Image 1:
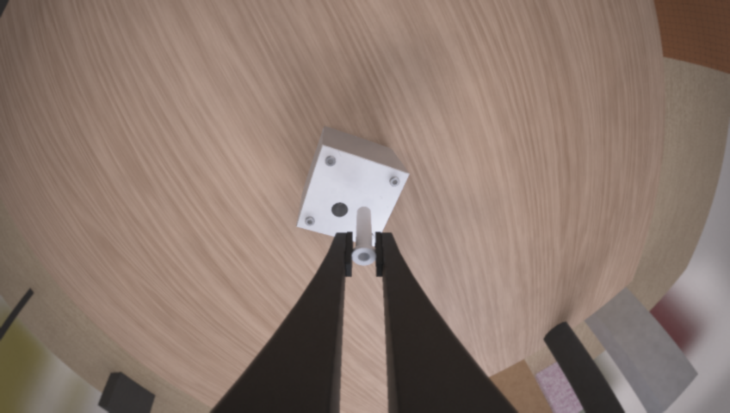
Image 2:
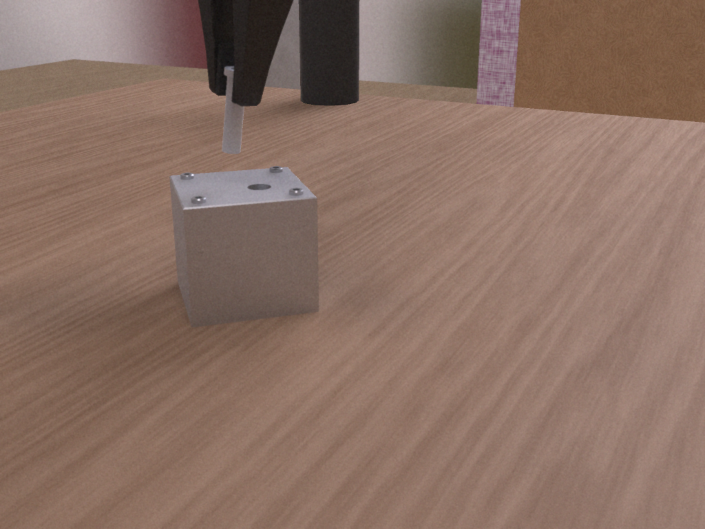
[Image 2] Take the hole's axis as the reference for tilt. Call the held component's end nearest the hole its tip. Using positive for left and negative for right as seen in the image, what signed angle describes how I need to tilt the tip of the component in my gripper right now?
-7°
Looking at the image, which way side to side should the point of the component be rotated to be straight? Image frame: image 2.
Right
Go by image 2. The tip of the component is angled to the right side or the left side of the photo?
It is angled to the left side.
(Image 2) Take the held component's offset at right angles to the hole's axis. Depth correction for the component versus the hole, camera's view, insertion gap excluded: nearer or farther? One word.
nearer
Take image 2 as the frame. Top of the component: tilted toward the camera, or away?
Toward
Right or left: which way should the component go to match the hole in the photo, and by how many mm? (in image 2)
Right, 8.7 mm
